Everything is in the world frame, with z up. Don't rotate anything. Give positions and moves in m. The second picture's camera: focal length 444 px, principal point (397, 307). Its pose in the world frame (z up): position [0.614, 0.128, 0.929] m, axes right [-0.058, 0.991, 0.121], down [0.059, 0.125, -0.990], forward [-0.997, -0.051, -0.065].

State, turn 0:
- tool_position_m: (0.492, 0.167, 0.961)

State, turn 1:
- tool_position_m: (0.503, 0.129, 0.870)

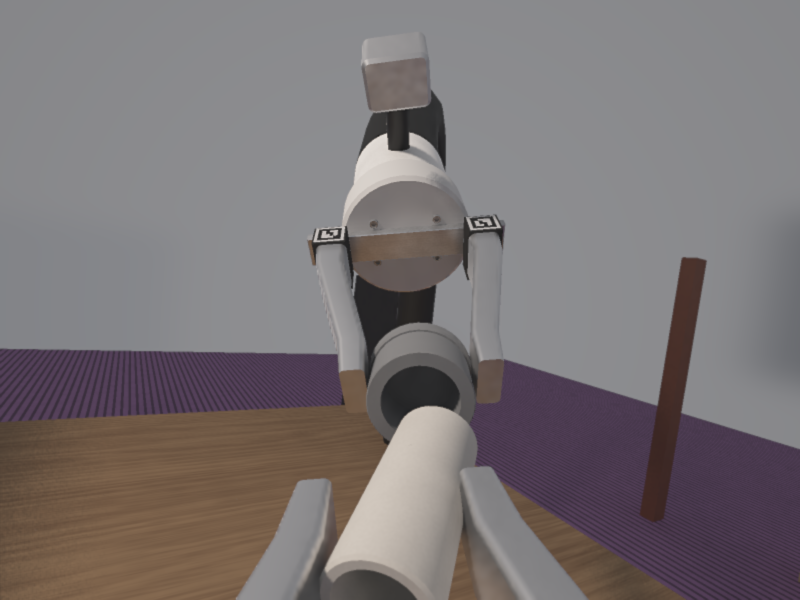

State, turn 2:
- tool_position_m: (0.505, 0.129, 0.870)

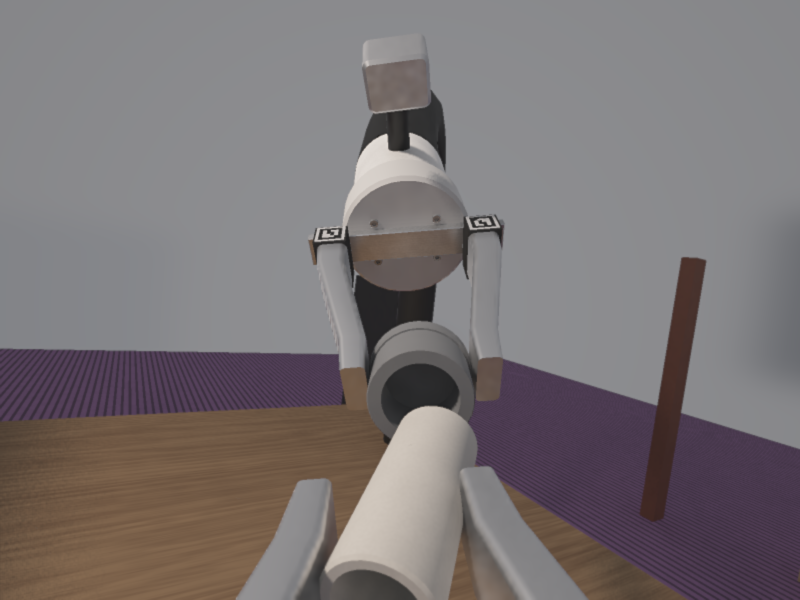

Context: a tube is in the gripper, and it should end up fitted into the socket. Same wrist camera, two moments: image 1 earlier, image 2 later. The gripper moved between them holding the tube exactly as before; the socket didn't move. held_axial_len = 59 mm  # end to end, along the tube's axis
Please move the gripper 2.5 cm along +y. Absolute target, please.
(0.505, 0.154, 0.870)
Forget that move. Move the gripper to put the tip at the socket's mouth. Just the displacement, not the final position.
(-0.011, -0.006, 0.010)
